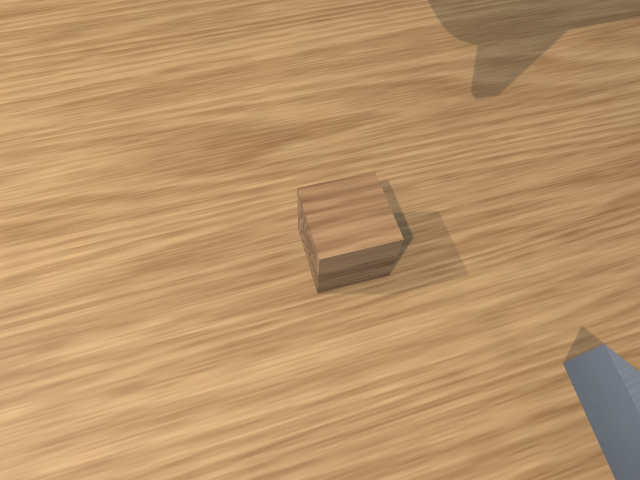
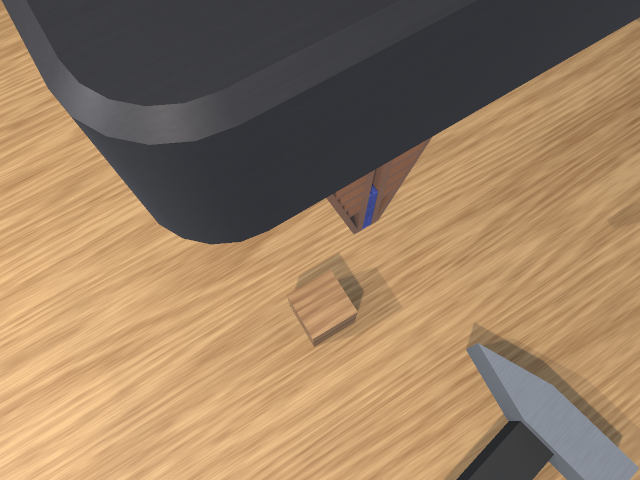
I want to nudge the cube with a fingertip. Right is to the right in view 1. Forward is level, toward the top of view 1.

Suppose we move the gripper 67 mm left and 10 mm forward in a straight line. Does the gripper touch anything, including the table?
No
